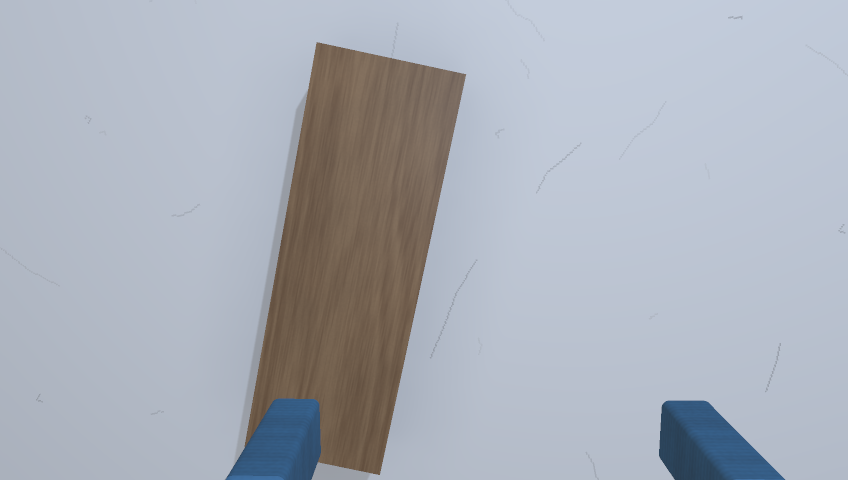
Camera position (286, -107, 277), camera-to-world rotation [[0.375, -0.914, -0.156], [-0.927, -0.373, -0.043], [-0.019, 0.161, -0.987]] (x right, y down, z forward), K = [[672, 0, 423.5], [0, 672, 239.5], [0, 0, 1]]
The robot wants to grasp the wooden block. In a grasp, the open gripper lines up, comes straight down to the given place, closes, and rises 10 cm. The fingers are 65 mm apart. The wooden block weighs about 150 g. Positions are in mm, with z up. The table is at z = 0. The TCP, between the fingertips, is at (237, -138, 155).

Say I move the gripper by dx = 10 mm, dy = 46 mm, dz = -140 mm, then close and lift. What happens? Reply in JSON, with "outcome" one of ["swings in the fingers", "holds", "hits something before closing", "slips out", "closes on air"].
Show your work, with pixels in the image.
Open fingertips: (282, 208) and (447, 208)
Their height above the table: 15 mm
Way in: clear.
The fingers overlap it by 15 mm from their tips.
Width at the pads: 57 mm
Once gripped, the pads press on it about 10° from head-on.
Weight: about 150 g
Center of mass: (354, 262), 22 mm horizontally from the middle of where it's gripped
The pads can hold that.
Answer: {"outcome": "holds"}
